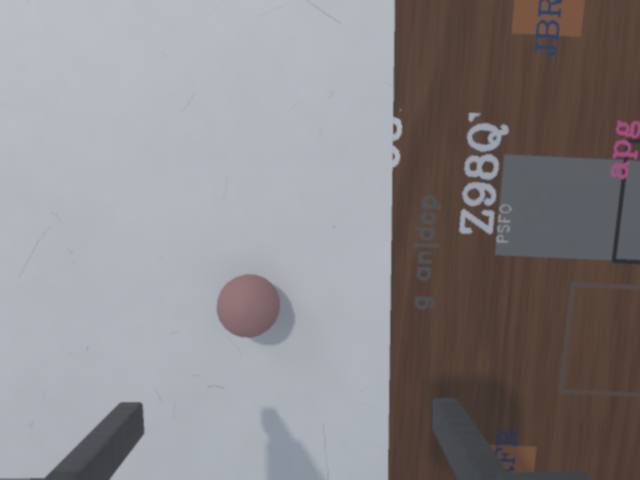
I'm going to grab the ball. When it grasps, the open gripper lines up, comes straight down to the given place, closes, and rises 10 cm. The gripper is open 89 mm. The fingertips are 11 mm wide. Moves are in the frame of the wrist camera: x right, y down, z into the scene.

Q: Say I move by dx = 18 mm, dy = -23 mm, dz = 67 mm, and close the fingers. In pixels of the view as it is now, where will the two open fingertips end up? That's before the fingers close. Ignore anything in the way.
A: (245, 306) and (428, 303)

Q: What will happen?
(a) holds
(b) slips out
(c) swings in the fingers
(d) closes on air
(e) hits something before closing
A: e
